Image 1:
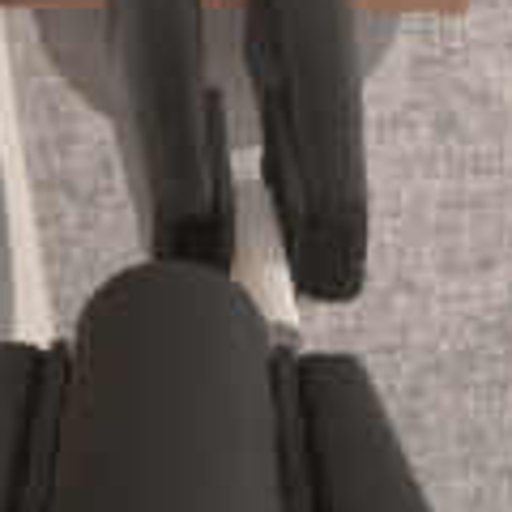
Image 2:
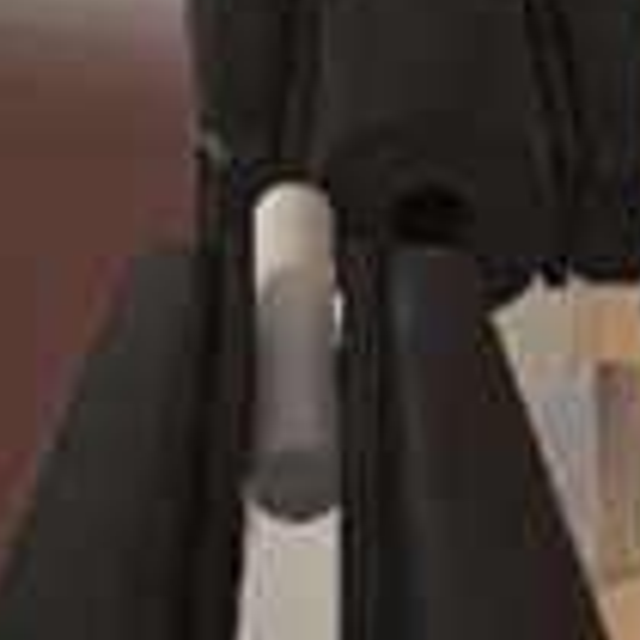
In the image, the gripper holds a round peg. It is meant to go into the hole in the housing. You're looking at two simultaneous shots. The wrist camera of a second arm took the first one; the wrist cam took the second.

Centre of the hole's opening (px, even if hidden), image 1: (171, 343)
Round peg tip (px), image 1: (274, 345)
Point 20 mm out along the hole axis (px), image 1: (173, 244)
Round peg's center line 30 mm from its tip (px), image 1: (248, 204)
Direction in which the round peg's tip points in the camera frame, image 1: [0.00, 0.47, -0.88]
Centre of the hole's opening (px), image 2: (430, 221)
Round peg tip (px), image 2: (293, 217)
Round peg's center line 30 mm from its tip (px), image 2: (296, 476)
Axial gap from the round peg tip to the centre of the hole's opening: 0.3 mm
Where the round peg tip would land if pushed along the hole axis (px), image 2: (294, 215)
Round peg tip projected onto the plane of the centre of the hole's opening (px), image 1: (275, 346)

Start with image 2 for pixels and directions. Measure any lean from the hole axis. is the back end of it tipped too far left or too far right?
right

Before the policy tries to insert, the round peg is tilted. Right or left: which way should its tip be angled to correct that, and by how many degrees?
Right, 2.7 degrees
